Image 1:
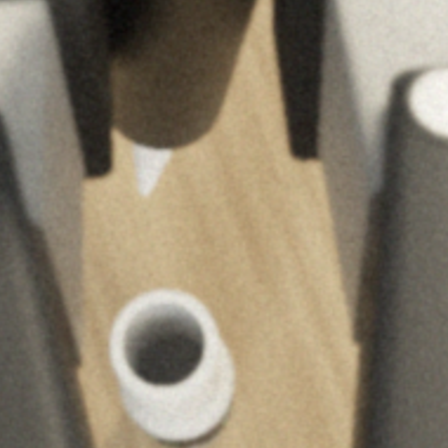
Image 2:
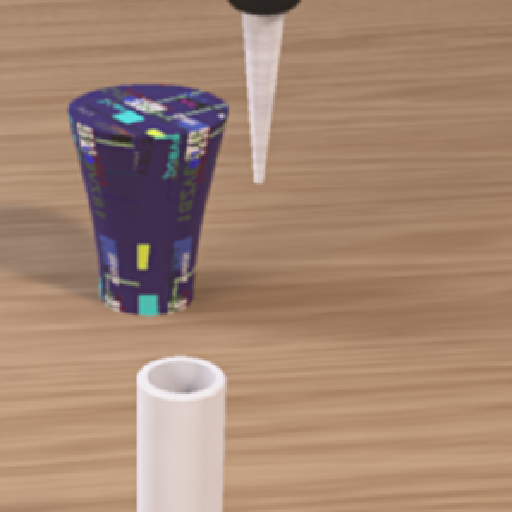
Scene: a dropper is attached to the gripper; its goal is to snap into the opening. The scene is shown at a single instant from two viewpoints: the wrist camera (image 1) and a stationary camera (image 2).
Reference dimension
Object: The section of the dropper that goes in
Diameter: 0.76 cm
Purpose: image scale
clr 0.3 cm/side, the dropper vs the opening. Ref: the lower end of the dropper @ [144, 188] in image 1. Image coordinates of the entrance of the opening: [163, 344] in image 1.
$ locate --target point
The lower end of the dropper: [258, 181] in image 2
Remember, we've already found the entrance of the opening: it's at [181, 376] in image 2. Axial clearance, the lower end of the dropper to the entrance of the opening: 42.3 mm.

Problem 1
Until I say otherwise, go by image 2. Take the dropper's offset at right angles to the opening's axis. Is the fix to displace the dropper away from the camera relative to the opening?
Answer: Yes

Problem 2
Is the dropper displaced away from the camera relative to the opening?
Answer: No

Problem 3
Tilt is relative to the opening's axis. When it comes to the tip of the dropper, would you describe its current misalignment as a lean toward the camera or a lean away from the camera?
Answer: Away

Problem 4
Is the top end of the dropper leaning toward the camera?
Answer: Yes

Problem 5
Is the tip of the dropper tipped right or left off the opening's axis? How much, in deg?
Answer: Right, 0.4°

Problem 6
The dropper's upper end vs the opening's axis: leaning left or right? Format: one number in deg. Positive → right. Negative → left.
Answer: -0.4

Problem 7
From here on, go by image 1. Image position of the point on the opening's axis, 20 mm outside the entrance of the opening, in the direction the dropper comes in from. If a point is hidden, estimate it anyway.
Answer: [156, 324]

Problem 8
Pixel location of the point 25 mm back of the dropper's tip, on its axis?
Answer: [156, 126]

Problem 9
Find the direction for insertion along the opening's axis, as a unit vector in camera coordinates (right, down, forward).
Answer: [0.03, 0.40, 0.92]

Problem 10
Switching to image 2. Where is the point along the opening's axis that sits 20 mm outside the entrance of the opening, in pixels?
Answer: [182, 285]

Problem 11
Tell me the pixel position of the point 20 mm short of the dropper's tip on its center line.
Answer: [261, 83]

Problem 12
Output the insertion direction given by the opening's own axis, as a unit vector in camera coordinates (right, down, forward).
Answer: [0.02, 0.92, 0.39]

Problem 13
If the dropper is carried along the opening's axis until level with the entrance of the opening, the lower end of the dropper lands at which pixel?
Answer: [252, 382]

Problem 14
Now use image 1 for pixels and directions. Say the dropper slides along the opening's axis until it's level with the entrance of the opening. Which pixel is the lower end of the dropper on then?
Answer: [162, 257]

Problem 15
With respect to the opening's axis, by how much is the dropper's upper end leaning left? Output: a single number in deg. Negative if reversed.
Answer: -6.9

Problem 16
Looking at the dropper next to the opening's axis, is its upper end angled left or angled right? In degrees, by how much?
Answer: Right, 6.9°
